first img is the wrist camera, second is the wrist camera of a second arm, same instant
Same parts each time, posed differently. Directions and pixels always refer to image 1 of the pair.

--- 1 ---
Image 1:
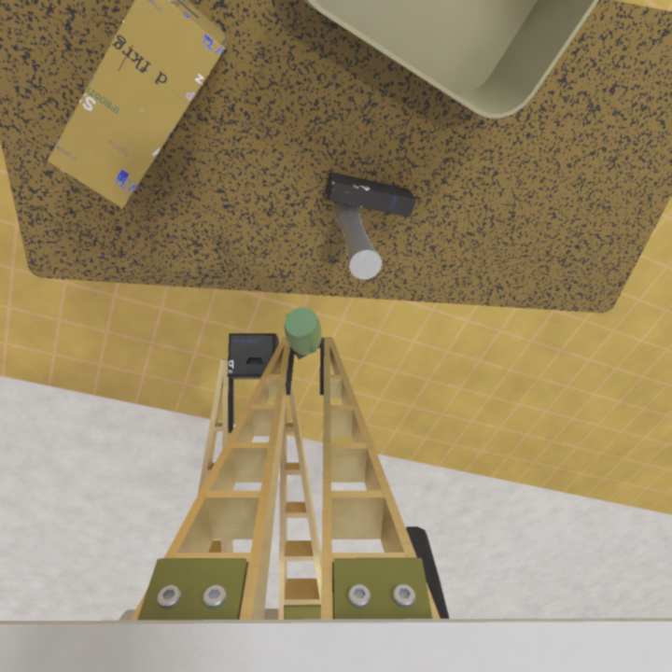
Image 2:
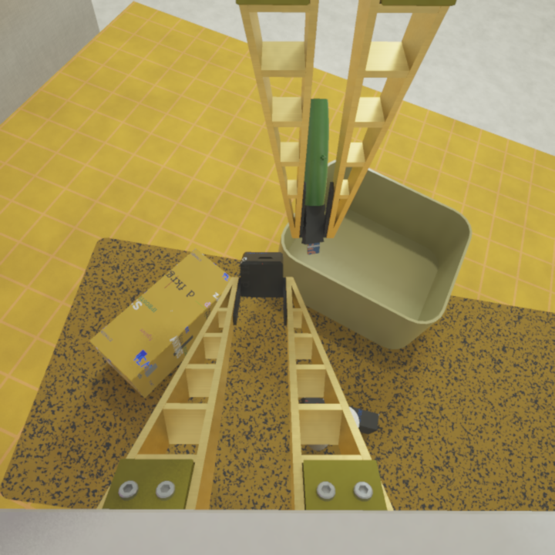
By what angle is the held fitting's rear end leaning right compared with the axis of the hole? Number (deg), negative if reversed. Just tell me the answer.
0.0
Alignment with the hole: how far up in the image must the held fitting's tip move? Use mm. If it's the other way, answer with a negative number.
-4
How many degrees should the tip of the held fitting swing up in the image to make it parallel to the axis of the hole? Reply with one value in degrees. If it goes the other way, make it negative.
0.0
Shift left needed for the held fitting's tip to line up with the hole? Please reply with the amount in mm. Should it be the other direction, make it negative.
+21
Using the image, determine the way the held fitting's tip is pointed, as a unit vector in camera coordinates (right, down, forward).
[-0.02, 0.15, 0.99]

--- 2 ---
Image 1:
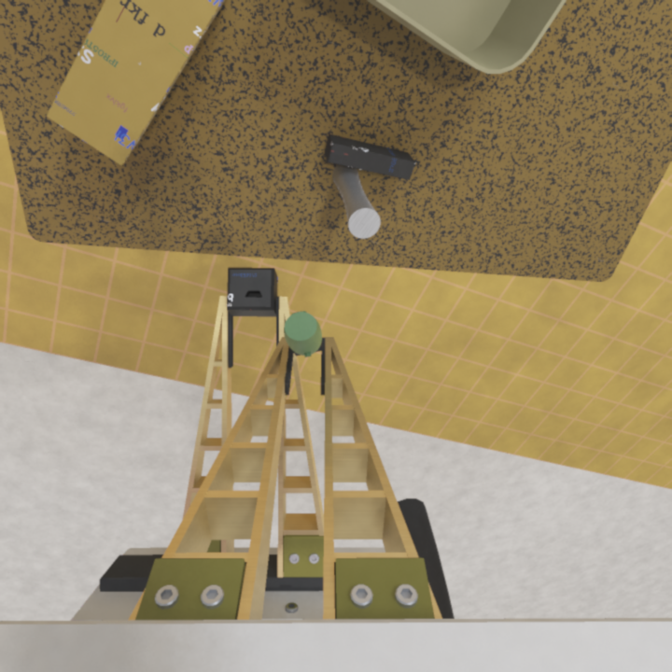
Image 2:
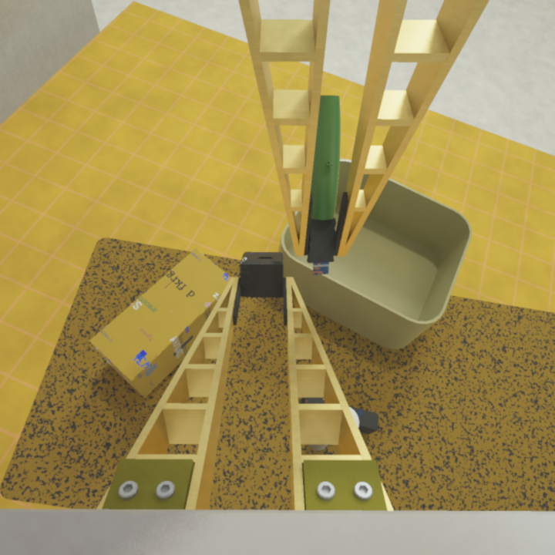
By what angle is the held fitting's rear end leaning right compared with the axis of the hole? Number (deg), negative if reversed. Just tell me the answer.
0.0
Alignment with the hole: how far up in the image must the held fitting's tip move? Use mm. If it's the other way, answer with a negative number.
+22
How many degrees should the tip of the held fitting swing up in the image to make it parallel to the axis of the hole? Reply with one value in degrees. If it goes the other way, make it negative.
0.0
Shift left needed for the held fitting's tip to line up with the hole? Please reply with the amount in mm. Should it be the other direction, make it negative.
+21
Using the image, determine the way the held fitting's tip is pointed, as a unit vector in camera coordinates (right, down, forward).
[-0.02, 0.13, 0.99]

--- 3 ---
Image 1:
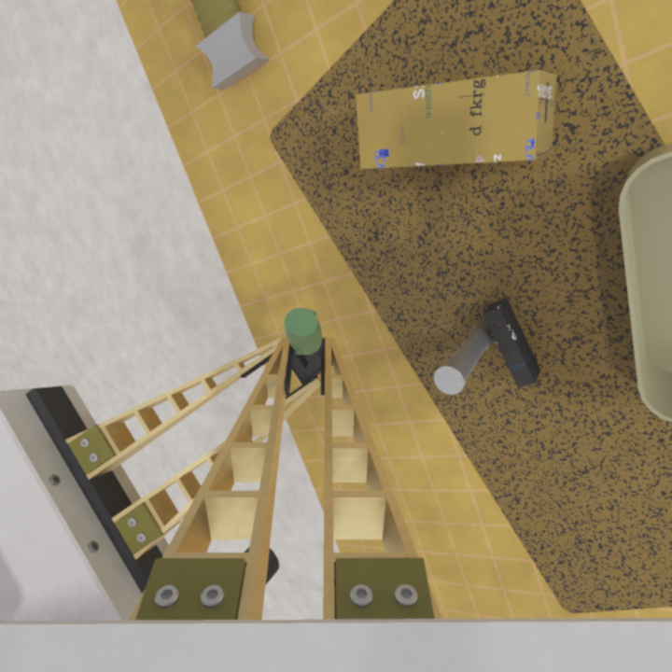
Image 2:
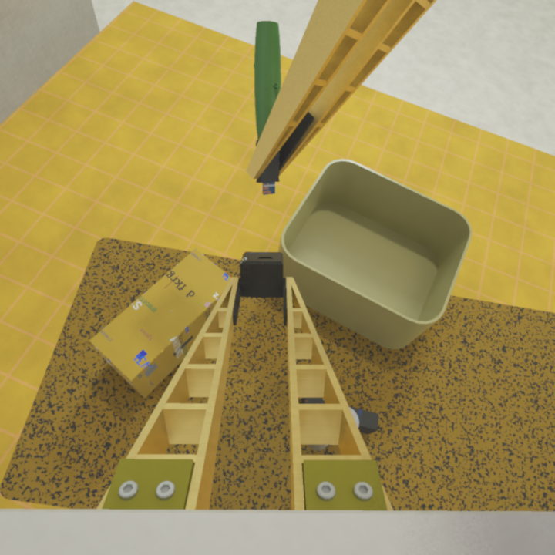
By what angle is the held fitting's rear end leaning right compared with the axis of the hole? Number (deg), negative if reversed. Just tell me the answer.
0.0
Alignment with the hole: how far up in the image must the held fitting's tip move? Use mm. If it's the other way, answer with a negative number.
-1
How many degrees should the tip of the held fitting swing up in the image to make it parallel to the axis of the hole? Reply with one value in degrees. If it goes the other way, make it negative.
0.0
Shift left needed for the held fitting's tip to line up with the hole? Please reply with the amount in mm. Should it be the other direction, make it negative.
+3
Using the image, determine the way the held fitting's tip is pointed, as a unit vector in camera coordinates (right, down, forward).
[-0.02, 0.15, 0.99]
